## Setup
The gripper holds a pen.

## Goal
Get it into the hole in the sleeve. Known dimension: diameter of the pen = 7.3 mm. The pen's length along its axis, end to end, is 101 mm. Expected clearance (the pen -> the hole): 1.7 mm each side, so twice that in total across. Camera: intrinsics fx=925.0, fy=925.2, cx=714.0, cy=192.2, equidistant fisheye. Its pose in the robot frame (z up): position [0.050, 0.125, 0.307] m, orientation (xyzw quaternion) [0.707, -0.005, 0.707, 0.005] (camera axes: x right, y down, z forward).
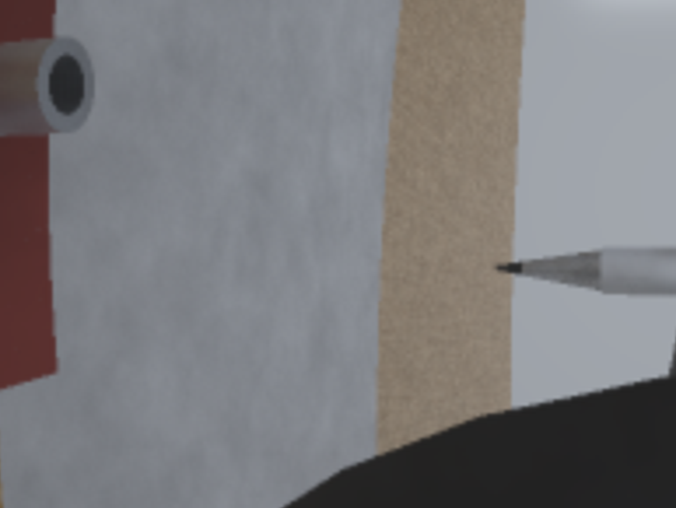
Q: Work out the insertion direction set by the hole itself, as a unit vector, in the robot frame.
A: [0.00, 0.00, -1.00]
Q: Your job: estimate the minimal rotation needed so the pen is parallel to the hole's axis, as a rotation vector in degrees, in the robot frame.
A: [-1, -2, 0]
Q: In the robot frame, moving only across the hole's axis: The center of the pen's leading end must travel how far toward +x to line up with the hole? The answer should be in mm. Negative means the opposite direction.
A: -2.7
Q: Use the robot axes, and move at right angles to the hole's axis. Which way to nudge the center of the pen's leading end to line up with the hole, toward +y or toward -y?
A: +y
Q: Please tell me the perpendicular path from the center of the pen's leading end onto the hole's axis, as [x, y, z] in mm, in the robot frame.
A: [-2.7, 30.3, 0.0]
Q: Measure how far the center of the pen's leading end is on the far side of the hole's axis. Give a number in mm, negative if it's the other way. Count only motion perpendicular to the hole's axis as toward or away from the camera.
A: 2.2
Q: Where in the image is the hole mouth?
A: (67, 84)
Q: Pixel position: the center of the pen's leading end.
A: (496, 267)
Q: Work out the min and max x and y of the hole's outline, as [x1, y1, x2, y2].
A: [48, 54, 84, 115]
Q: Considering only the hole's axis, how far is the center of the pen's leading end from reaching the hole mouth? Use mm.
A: 80.4 mm
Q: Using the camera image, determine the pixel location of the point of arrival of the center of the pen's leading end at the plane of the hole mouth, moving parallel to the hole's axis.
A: (75, 256)
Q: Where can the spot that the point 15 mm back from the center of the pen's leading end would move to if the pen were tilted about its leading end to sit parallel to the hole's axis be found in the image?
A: (593, 268)
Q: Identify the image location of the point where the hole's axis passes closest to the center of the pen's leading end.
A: (492, 65)
